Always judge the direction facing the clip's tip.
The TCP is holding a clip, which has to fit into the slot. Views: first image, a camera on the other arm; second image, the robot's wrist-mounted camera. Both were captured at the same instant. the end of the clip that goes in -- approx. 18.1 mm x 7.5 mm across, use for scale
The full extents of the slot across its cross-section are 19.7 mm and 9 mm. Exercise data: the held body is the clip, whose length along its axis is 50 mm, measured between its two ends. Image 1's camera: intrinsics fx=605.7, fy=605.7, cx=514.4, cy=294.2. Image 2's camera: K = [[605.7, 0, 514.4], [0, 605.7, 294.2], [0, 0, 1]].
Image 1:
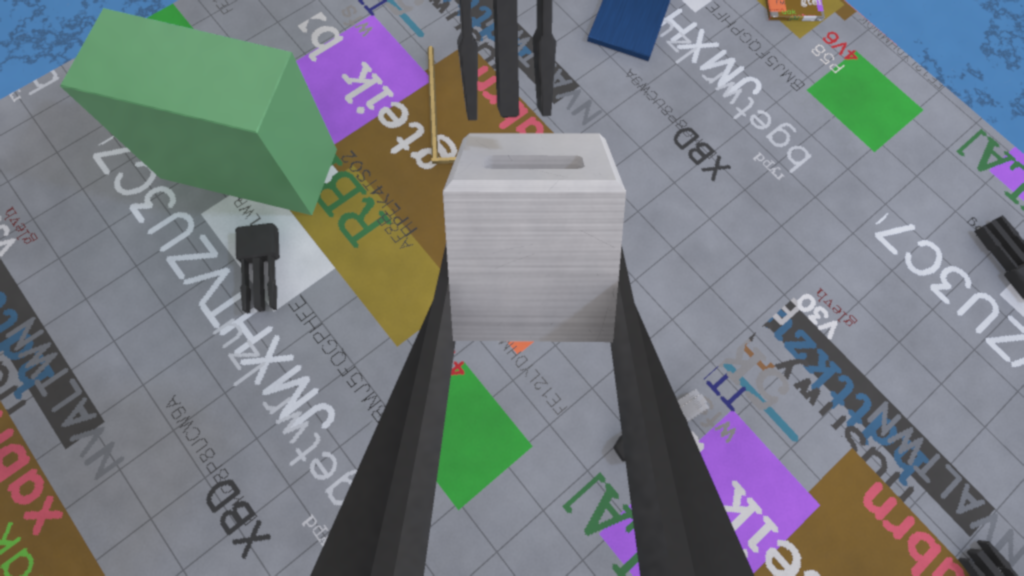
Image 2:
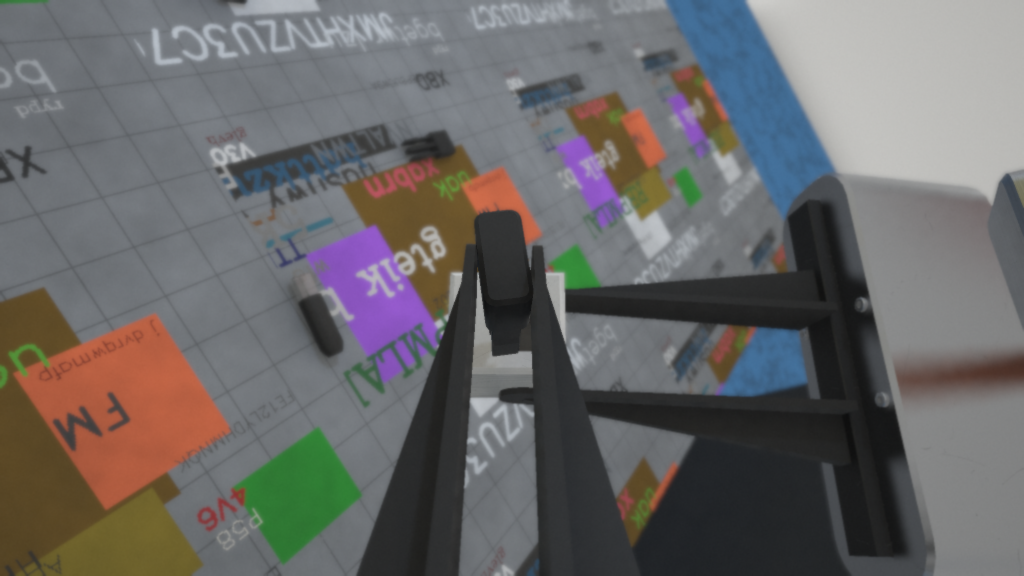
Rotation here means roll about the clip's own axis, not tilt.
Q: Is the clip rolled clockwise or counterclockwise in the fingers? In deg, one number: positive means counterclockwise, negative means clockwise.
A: -9
